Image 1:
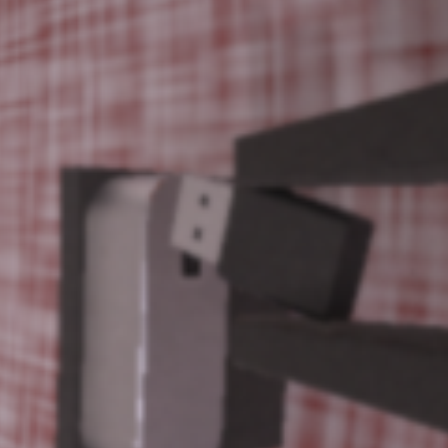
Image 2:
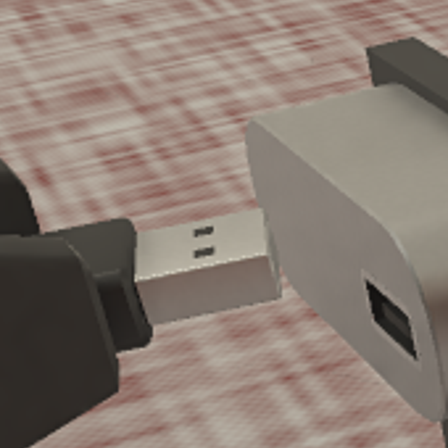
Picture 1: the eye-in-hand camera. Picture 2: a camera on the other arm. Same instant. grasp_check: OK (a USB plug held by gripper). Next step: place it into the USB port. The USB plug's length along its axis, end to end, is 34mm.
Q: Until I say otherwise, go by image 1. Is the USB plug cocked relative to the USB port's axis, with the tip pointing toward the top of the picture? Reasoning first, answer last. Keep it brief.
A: Tip at [186, 208]
30 mm back along its center line: [330, 264]
If it were straight, that would be at [332, 204]
The difference has a component of 60.0 px toward the bottom of the picture
At about 7.33 px/mm, that's 60.0 / 7.33 = 8.2 mm
Its tail end leans asin(8.2 / 30) = 16° that way, so its tip points toward the top of the picture
=> Yes
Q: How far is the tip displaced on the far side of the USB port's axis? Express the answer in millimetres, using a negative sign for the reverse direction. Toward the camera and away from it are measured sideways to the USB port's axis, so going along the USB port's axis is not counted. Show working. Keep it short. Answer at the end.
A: Image 1: tip at [186, 208], USB port at [191, 243]
Image 2: tip at [273, 252], USB port at [391, 318]
Let g be the gap along the axis, d the offset away from image 1's camera, and s the offset downward in image 1
s ≈ -5.8 mm
In image 1 it looks -0.9 mm out along the axis: 0.69 g + 0.72 d + 0.02 s = -0.9
In image 2 it looks -8.6 mm across the axis (down is positive): 0.93 d - 0.37 s = -8.6
Solving: g = 10.9 mm, d = -11.6 mm
=> -11.6
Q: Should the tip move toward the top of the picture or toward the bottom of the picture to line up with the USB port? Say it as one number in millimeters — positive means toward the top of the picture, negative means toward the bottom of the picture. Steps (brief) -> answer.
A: Tip at [186, 208], USB port at [191, 243]
Gap along the axis ≈ 11.0 mm
Pushed straight in, it lands at [142, 210]
Its miss has a component of 33.4 px toward the top of the picture
Scale that way ≈ 5.74 px/mm
Offset = 33.4 / 5.74 = 5.8 mm
=> -5.8
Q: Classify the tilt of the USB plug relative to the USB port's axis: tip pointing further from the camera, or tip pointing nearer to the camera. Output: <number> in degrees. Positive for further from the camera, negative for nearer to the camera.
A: -2
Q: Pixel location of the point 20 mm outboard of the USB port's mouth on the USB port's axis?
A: [274, 244]
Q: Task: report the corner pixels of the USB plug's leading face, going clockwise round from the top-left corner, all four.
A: [183, 171], [202, 173], [188, 244], [169, 244]
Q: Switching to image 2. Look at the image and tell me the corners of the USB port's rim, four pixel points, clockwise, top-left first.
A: [364, 276], [409, 316], [418, 362], [374, 321]
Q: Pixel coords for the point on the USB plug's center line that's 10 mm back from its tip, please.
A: [163, 274]
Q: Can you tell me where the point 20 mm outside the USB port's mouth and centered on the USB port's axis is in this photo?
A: [193, 376]
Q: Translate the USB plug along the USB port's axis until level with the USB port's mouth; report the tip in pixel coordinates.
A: [387, 221]
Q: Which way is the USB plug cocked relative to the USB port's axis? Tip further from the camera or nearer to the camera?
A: Nearer
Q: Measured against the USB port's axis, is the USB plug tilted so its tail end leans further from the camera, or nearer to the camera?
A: Further
